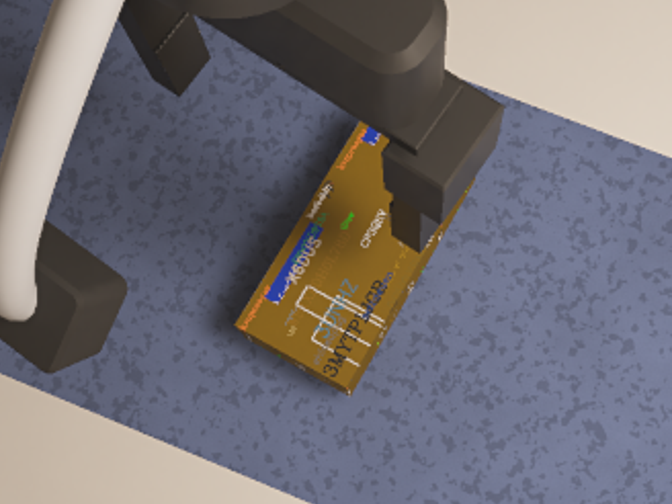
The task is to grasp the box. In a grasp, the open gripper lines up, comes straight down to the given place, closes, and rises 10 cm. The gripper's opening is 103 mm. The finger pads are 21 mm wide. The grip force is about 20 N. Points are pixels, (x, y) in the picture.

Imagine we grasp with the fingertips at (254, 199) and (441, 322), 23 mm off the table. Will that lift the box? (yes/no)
yes
